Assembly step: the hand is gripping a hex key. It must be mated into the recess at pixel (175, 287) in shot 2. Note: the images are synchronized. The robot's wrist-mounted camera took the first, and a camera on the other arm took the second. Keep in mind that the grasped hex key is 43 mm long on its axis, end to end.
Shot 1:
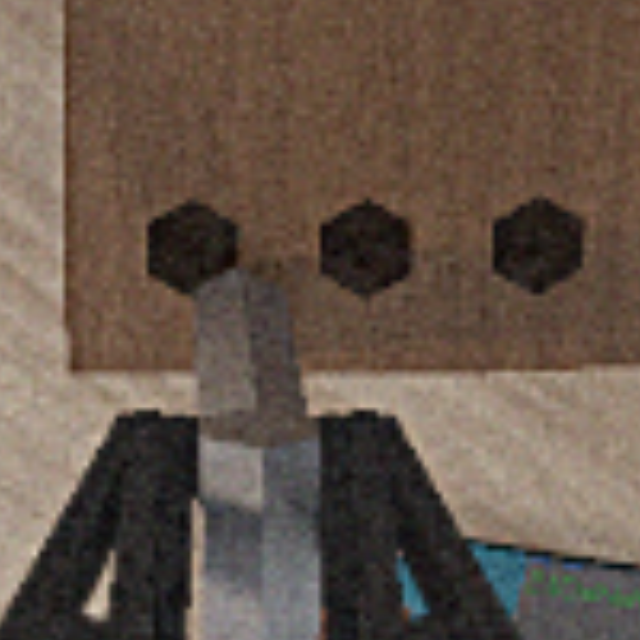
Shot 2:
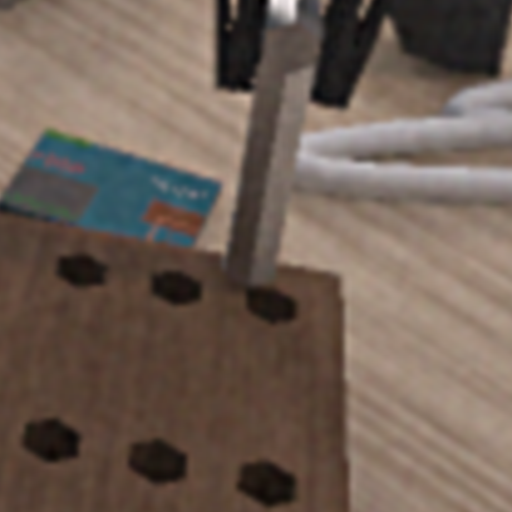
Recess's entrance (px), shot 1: [366, 249]
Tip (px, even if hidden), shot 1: [239, 313]
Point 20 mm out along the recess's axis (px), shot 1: [381, 319]
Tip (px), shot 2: [248, 272]
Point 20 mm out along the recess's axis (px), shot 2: [198, 171]
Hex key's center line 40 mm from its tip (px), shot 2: [292, 26]
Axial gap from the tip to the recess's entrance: 1.3 mm
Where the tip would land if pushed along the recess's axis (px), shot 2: [247, 279]
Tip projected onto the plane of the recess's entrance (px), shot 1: [239, 308]
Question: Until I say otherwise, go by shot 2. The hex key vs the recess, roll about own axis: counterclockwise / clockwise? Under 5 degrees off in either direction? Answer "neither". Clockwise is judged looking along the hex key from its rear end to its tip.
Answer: neither
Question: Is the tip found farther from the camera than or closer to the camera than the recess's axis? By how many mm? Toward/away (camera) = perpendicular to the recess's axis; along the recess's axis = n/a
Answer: Farther, 5.5 mm
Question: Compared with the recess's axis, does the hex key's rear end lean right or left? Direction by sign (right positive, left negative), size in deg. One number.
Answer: -2.1
